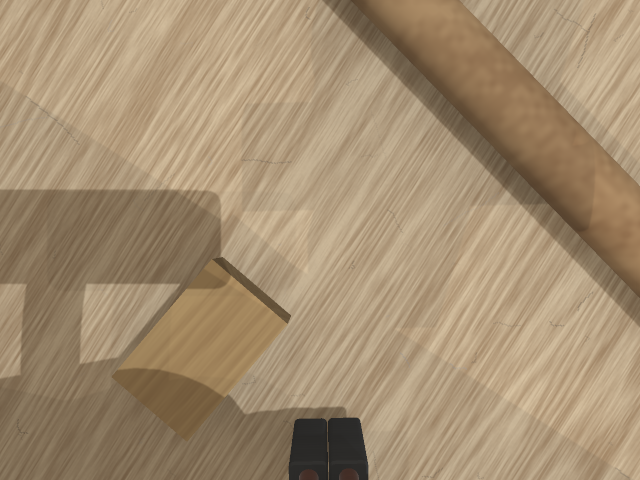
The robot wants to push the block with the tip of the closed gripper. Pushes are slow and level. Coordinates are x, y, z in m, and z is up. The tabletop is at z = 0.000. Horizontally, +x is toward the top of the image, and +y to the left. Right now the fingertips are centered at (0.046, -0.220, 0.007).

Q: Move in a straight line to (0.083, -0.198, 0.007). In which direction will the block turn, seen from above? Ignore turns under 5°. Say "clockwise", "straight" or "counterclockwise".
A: counterclockwise
